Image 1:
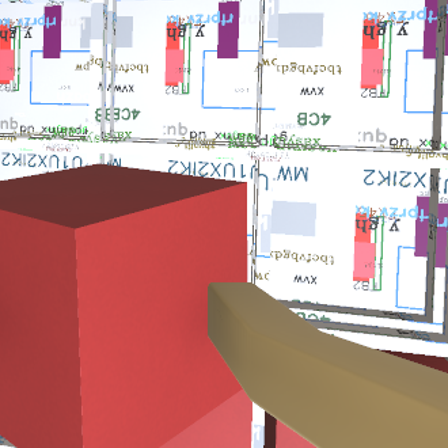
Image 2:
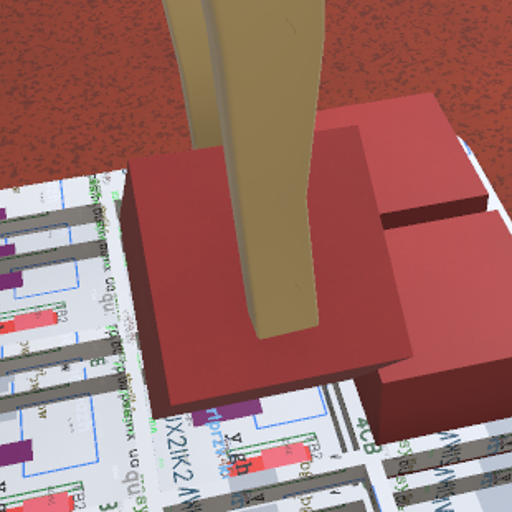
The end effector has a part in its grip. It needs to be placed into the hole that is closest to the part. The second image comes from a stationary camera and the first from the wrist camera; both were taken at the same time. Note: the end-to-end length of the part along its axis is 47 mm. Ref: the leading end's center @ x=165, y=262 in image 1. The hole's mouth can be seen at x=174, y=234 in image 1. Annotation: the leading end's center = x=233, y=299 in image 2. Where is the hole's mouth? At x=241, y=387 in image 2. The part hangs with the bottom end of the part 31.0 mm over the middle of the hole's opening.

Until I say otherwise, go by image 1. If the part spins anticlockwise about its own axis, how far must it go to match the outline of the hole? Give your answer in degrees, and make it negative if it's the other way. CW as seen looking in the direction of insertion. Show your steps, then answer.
Across its leading end, its midline runs from x=163, y=171 to x=167, y=350
Matched to the hole, that would run from x=165, y=172 to x=165, y=349
So it's rolled about 2° anticlockwise
Final answer: -2

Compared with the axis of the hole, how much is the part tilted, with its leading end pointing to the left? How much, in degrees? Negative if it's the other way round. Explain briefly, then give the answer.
Leading end at x=165, y=262
30 mm back along its center line: x=71, y=297
If it were straight, that would be at x=150, y=304
The difference has a component of 84.5 px to the left
At about 5.13 px/mm, that's 84.5 / 5.13 = 16.5 mm
Its tail end leans asin(16.5 / 30) = 33° that way, so its leading end points to the right
Final answer: -33

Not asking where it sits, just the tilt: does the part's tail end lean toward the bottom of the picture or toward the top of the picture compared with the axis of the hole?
Down
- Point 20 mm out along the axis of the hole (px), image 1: x=168, y=251
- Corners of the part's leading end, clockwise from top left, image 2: x=118, y=220, x=307, y=189, x=349, y=379, x=152, y=420
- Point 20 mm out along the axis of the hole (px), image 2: x=237, y=333
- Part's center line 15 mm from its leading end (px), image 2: x=243, y=288
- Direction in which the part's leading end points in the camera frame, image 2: [-0.16, 0.32, 0.93]
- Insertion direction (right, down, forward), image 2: [0.03, 0.77, 0.64]
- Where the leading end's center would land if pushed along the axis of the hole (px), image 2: x=240, y=386
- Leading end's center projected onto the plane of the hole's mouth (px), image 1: x=176, y=233
